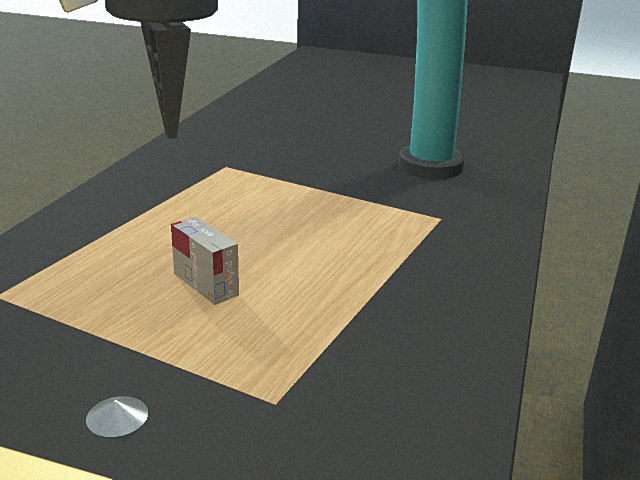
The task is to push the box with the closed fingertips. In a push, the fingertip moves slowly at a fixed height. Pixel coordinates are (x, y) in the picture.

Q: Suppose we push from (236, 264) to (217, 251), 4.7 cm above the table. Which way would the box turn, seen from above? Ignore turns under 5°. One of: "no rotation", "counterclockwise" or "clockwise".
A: no rotation

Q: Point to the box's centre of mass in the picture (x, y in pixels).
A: (204, 259)
